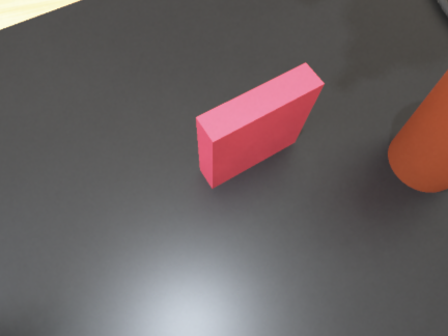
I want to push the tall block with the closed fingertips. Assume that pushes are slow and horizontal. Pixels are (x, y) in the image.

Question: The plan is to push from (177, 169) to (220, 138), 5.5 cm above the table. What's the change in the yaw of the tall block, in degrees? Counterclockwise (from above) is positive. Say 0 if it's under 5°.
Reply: 0

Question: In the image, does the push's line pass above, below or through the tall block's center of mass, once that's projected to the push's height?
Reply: Through it

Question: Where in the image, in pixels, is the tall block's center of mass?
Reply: (254, 132)

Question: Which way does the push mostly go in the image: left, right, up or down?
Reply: right
